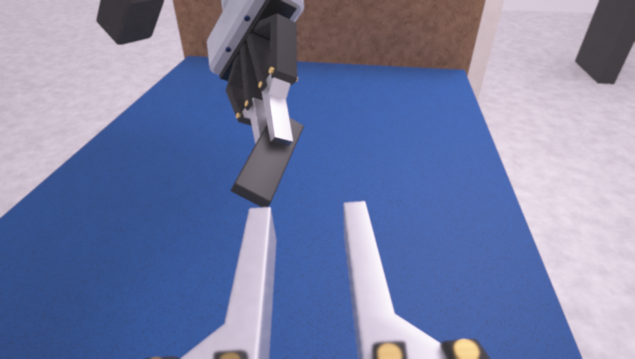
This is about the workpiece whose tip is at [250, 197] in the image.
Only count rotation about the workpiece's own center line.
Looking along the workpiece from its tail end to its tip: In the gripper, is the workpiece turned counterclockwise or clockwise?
Clockwise
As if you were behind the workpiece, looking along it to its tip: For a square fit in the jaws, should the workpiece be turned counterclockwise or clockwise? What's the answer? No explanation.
Counterclockwise
